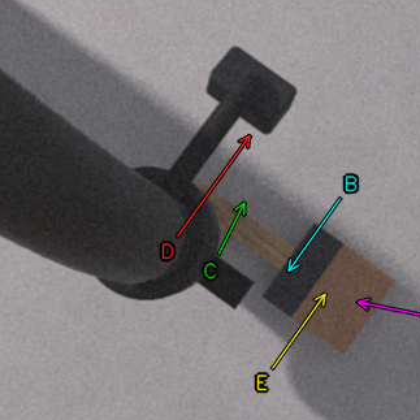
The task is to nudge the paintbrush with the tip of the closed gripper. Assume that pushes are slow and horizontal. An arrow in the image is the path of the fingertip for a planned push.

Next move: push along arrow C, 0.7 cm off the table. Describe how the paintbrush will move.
It slides, and turns clockwise by about 20° (seen from above).
